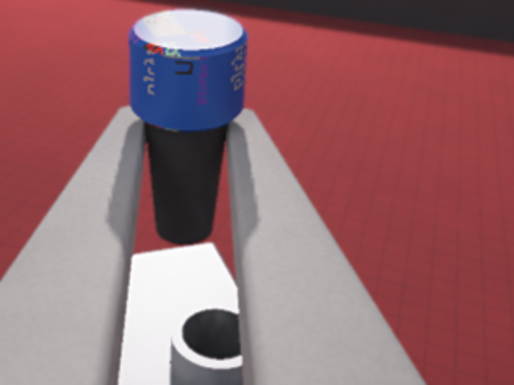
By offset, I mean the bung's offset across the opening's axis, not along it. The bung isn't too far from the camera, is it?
Yes, it is.

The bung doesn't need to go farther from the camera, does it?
No, it doesn't.

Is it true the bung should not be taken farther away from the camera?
Yes

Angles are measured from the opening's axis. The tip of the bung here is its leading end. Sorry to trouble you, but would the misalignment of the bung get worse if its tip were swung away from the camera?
Yes

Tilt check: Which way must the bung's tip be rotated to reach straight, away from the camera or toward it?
The tip must be rotated 4° toward the camera.

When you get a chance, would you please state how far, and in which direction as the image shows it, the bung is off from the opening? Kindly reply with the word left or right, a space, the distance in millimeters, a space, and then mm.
left 8.5 mm

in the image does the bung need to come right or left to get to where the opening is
right
